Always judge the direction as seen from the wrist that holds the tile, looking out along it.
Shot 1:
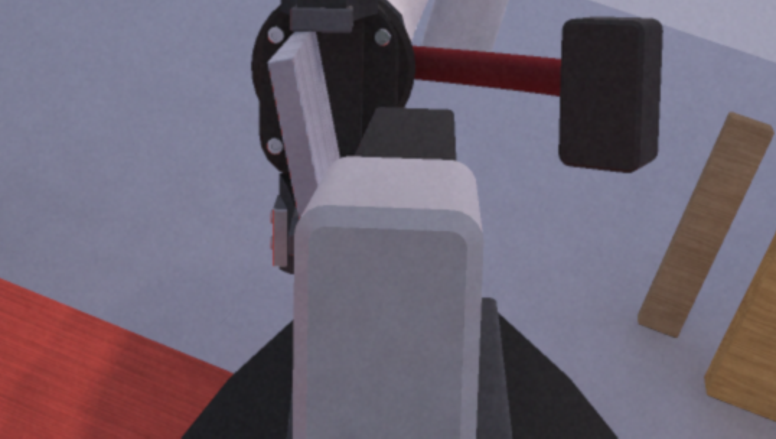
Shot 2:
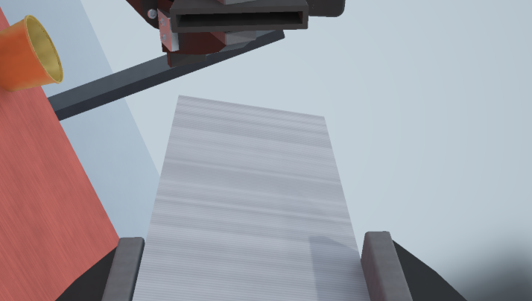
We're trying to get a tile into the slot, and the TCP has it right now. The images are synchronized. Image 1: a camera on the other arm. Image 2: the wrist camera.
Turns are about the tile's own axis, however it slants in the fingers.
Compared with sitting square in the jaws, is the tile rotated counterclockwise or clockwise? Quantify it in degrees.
clockwise, 12°
